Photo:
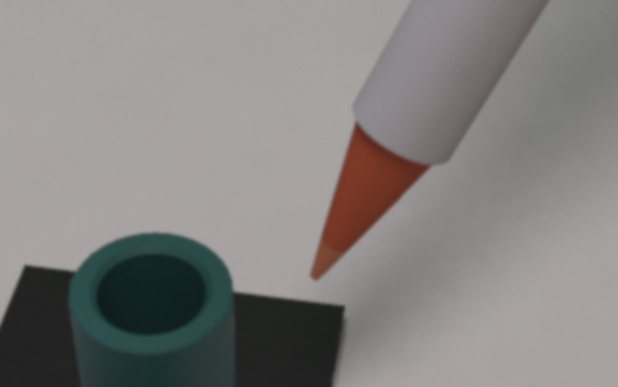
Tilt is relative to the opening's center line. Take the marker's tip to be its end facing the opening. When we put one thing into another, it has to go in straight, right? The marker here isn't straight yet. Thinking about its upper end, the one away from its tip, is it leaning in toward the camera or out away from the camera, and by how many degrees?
Out away from the camera, 10 degrees.
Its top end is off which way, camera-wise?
Away from the camera.
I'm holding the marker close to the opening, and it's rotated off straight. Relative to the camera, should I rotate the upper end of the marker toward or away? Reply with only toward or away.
toward
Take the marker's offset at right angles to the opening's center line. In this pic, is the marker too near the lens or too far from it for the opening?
Too far
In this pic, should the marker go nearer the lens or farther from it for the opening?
Nearer
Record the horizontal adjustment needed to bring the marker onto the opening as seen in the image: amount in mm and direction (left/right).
30 mm left
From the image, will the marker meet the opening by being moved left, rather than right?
Yes
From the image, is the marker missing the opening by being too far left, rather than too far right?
No
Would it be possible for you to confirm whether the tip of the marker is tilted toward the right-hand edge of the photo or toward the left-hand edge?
It is tilted toward the left-hand edge.
